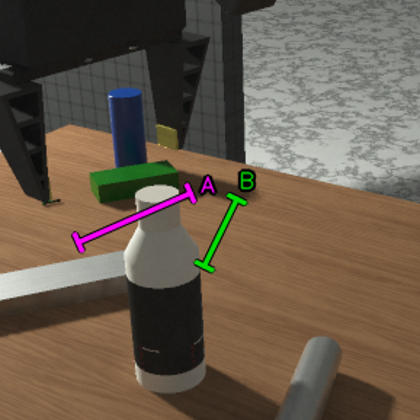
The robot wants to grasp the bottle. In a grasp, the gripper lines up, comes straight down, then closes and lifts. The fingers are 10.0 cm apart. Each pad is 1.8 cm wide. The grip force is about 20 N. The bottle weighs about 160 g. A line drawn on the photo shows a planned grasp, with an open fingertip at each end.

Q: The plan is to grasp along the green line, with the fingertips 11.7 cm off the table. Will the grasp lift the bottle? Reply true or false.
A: false
